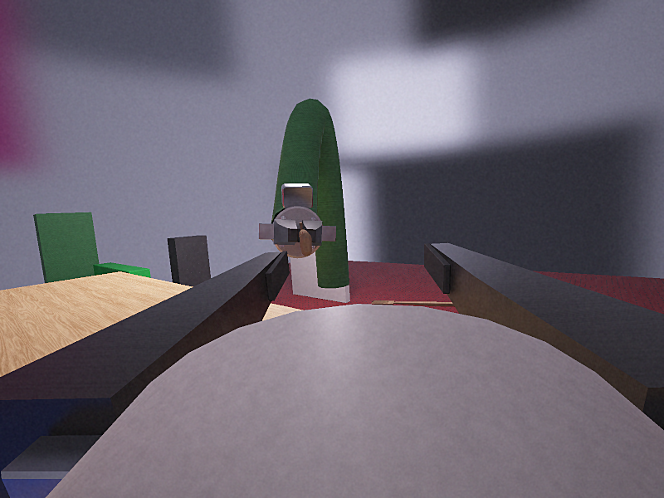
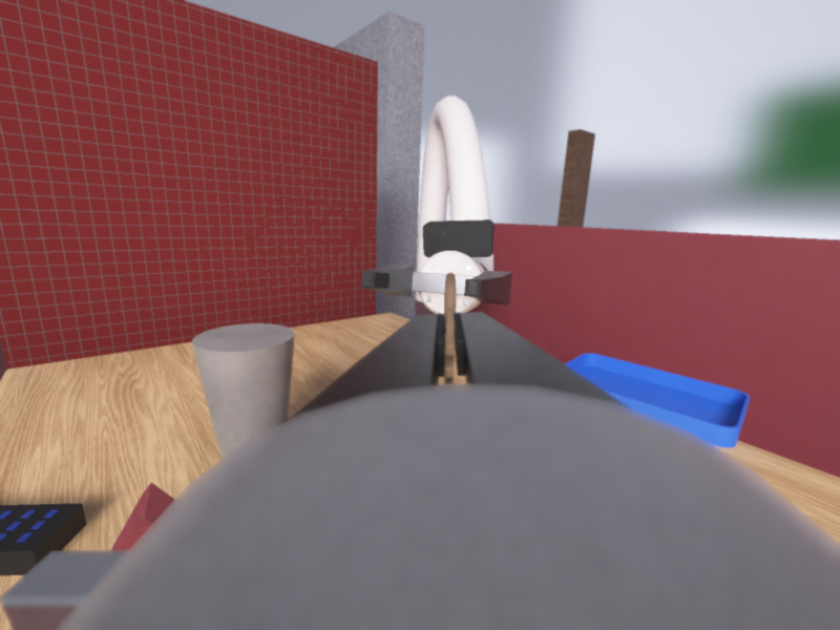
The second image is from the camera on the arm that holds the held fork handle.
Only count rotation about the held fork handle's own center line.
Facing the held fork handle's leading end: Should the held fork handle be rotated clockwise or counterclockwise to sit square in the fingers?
Clockwise
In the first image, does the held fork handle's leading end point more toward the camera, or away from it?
Toward
